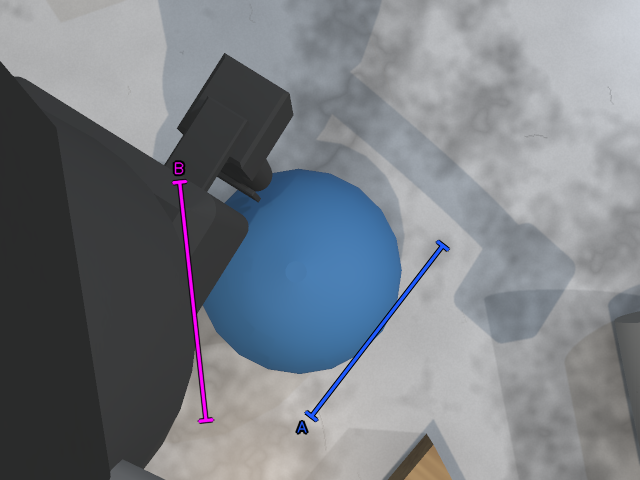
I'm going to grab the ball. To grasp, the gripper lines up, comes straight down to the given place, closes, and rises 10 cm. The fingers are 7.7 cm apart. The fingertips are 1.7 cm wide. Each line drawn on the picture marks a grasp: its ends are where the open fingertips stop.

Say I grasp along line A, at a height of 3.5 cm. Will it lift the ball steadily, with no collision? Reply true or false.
false
